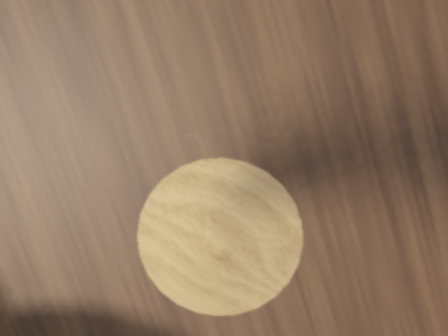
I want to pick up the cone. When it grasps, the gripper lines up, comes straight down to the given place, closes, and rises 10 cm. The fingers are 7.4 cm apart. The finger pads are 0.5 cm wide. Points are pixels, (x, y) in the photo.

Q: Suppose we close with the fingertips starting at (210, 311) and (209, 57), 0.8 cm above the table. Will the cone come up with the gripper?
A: No.
